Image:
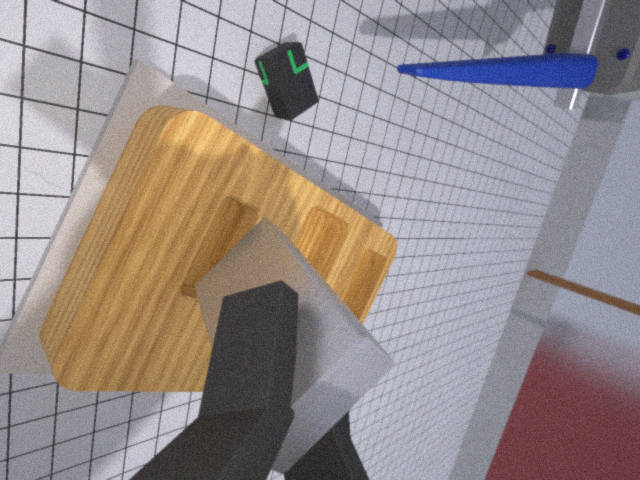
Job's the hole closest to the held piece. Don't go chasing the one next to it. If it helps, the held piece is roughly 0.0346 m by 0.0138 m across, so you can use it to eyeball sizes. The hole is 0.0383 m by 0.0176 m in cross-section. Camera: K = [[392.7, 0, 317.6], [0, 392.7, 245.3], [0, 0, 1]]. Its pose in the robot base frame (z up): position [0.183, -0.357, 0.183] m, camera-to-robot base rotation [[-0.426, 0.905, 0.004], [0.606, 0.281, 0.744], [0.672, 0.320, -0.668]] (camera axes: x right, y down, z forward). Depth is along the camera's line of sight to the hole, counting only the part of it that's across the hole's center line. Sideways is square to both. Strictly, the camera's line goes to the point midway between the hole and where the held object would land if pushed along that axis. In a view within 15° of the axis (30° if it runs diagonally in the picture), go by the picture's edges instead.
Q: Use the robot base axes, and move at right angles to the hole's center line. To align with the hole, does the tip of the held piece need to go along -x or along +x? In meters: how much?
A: +x, 0.0005 m
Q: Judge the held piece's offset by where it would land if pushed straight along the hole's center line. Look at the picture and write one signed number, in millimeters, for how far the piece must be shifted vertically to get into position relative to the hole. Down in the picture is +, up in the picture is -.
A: +0.6 mm
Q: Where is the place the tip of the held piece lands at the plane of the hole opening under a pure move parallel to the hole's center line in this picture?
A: (225, 251)
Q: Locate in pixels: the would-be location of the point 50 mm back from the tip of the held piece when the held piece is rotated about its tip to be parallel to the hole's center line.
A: (347, 329)
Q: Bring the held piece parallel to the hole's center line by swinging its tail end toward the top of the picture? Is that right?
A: Yes
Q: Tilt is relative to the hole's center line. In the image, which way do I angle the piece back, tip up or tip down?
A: Tip down
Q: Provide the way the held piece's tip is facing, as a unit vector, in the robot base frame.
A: [-0.20, 0.25, -0.95]
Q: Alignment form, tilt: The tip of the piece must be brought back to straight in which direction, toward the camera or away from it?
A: The tip must be brought back 12° toward the camera.
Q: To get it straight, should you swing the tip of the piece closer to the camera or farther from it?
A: closer
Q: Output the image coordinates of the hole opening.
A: (223, 252)
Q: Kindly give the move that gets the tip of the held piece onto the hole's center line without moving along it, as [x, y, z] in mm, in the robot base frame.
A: [0.5, -0.9, 0.0]
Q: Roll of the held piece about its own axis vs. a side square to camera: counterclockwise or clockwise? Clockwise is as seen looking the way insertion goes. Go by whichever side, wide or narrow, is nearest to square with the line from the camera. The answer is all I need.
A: Counterclockwise
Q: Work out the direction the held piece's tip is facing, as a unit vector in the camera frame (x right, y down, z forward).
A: [-0.40, -0.41, 0.82]
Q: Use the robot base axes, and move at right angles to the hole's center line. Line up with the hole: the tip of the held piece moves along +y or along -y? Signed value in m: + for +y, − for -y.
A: -0.0009
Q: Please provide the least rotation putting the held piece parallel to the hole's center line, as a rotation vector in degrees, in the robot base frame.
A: [-15, -12, 0]
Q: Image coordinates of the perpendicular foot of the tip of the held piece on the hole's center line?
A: (240, 263)
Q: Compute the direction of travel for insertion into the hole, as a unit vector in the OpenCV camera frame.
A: [-0.67, -0.32, 0.67]
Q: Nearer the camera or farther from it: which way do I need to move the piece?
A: Nearer the camera.
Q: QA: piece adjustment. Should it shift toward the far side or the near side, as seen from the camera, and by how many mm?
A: Near side, 0.8 mm
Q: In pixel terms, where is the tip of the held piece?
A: (243, 263)
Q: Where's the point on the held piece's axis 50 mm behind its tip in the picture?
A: (293, 355)
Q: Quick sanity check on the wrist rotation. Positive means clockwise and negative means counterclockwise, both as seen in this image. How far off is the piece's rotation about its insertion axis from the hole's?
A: 15°
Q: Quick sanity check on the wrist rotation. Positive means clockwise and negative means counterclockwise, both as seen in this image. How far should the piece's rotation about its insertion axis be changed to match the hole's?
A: -15°
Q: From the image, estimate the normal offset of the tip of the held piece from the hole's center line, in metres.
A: 0.0010 m
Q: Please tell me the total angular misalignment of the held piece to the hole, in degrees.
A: 19 deg
